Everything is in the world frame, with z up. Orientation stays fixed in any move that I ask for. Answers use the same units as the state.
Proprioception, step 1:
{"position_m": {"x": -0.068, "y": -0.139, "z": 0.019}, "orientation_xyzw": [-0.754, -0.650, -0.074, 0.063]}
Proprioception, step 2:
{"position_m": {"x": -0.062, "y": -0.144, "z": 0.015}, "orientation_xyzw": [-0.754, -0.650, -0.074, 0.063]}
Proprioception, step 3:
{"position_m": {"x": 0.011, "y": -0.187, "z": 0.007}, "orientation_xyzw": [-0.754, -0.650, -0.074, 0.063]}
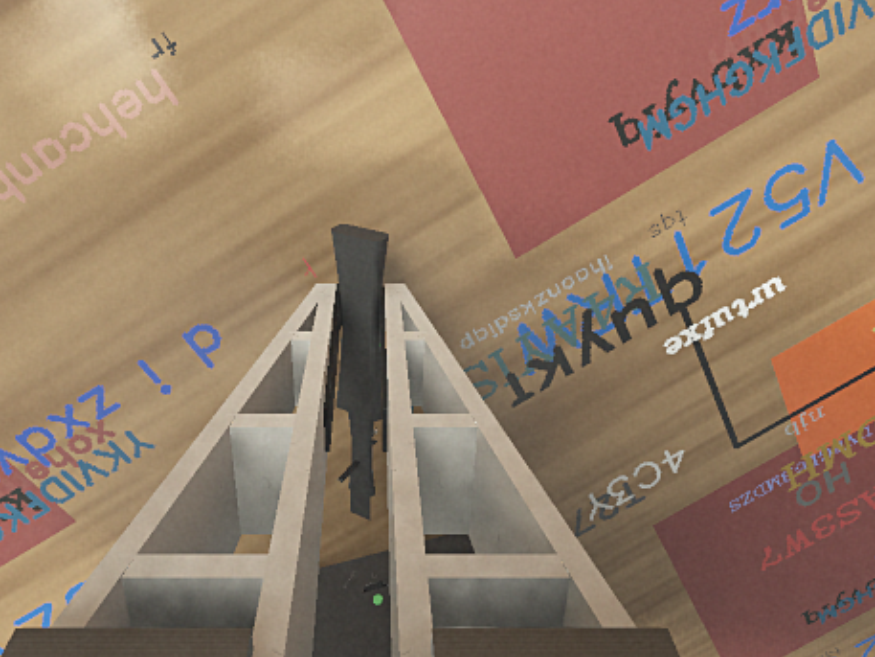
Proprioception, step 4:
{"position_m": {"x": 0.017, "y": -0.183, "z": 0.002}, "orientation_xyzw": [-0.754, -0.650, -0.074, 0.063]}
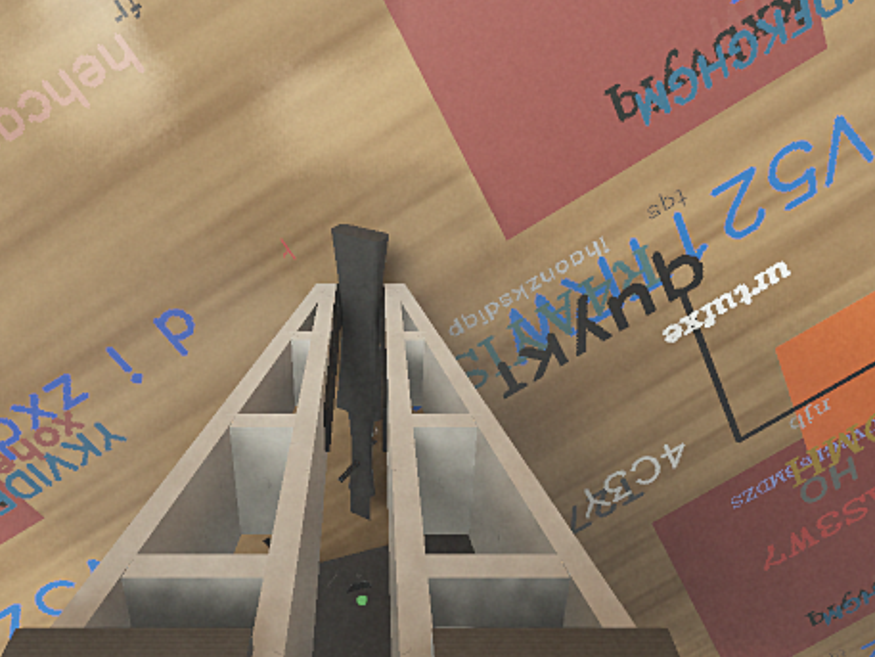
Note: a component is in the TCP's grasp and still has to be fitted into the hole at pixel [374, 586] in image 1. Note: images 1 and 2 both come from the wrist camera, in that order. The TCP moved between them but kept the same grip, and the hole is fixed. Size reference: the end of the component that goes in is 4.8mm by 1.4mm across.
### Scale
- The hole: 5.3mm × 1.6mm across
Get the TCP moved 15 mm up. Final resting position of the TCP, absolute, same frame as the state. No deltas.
{"x": 0.017, "y": -0.183, "z": 0.017}

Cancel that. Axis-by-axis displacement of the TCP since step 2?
{"x": 0.079, "y": -0.039, "z": -0.013}
